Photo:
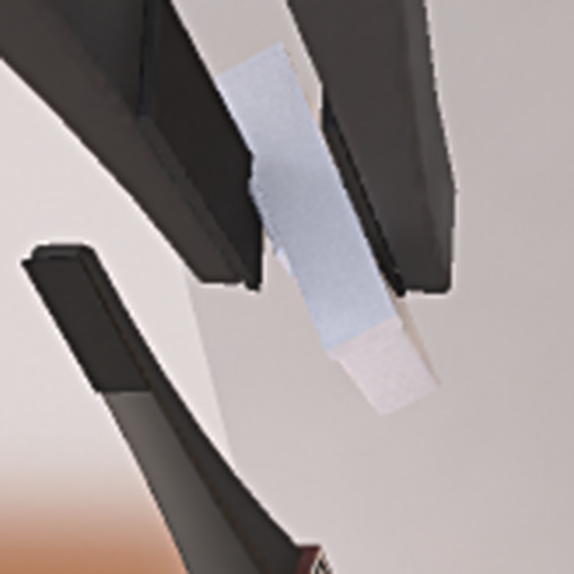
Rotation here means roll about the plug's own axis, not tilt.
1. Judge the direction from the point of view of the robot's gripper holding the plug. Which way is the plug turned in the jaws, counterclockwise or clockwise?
Counterclockwise
